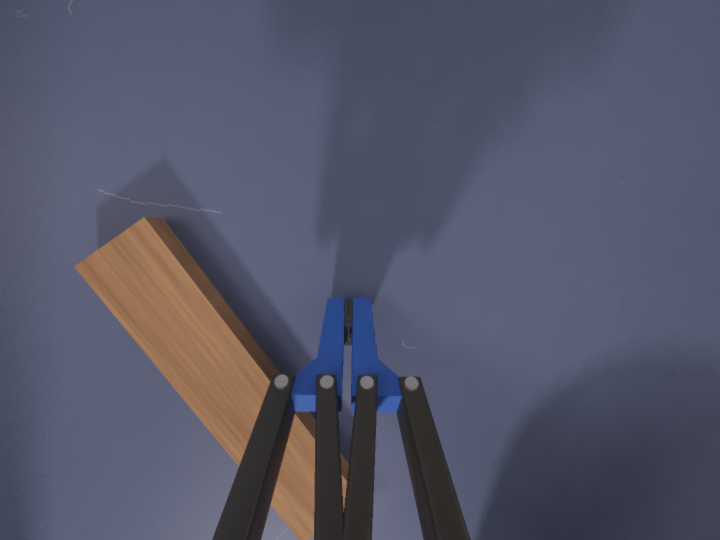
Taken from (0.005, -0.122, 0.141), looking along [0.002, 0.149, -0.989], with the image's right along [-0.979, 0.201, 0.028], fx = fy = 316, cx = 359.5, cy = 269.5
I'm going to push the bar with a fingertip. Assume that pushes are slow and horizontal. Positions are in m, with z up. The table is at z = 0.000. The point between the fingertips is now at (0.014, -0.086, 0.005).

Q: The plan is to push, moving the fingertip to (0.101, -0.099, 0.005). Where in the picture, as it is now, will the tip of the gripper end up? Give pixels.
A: (147, 320)

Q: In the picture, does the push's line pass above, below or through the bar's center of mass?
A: Above it

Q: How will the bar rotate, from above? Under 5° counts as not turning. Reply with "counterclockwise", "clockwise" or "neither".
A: counterclockwise
